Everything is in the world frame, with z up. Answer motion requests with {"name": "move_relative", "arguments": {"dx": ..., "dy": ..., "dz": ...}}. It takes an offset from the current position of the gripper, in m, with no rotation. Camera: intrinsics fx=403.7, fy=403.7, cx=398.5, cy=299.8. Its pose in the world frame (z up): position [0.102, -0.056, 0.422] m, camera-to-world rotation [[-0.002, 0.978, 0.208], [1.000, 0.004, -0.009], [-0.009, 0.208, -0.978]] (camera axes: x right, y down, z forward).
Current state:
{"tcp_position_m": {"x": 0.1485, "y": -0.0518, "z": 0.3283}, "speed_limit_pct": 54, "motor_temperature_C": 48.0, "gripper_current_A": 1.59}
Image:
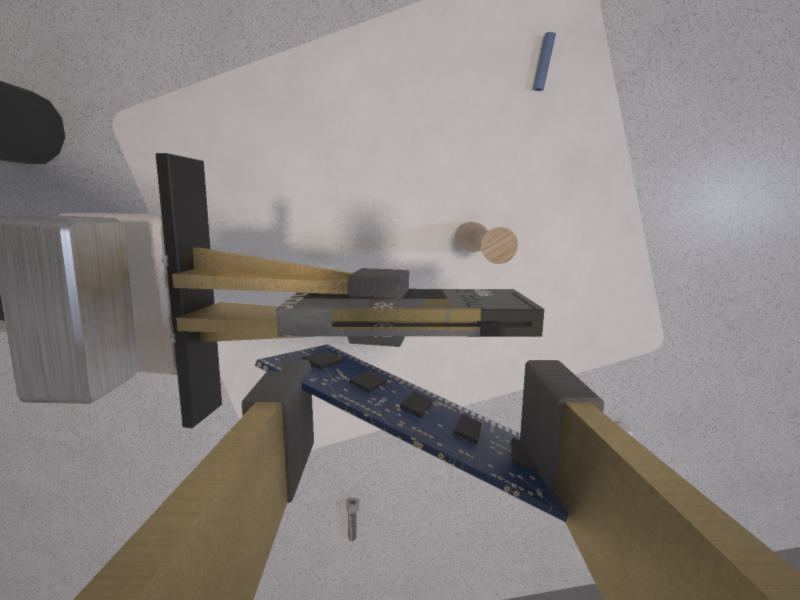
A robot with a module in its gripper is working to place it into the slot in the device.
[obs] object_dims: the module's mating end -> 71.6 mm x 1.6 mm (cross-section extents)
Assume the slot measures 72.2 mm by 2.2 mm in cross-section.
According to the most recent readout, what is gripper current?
1.59 A
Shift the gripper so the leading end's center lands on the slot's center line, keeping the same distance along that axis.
{"name": "move_relative", "arguments": {"dx": -0.0137, "dy": 0.0027, "dz": 0.0000}}
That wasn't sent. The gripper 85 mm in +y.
{"name": "move_relative", "arguments": {"dx": 0.0000, "dy": 0.0850, "dz": 0.0000}}
